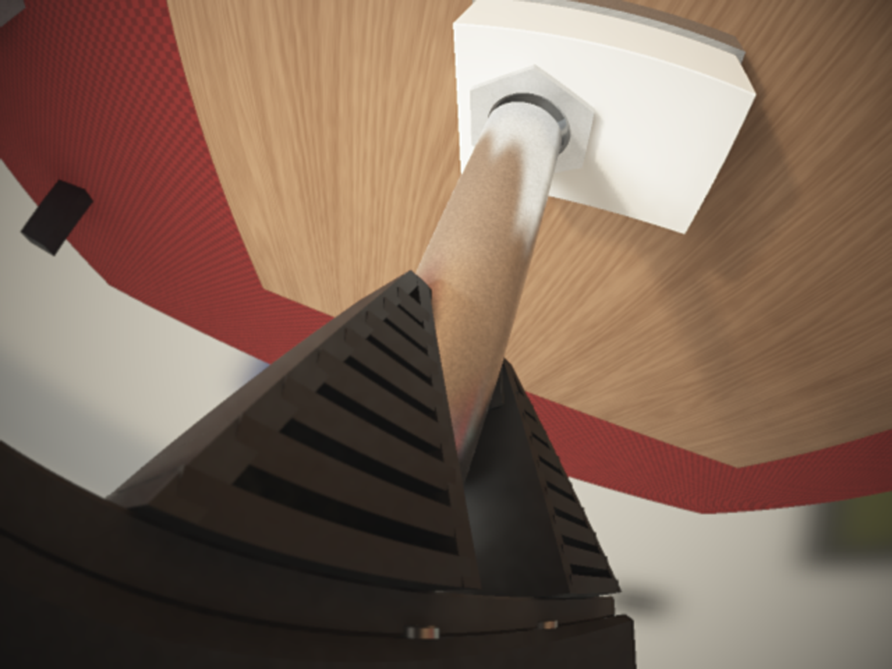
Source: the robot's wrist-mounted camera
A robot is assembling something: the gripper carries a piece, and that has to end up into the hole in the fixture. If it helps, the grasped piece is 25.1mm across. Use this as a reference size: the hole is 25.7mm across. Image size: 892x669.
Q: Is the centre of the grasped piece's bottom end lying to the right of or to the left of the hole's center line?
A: left
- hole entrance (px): (528, 128)
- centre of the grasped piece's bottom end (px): (523, 134)
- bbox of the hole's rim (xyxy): [491, 95, 567, 158]
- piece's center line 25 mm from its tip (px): (506, 182)
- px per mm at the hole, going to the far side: 2.4
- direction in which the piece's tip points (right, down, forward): [0.32, -0.86, 0.41]
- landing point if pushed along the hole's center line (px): (525, 128)
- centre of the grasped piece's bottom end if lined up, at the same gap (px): (526, 134)
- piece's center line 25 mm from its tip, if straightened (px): (506, 182)
